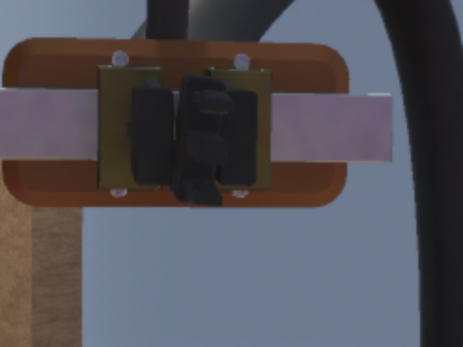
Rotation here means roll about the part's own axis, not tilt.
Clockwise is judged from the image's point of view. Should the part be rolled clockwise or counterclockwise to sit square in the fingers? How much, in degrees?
Counterclockwise, 6°
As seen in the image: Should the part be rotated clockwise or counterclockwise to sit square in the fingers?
Counterclockwise
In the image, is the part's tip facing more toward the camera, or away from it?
Toward
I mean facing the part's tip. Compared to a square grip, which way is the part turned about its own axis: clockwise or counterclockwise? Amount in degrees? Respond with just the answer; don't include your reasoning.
Clockwise, 6°
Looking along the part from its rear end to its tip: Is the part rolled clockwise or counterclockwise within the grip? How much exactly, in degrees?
Counterclockwise, 6°
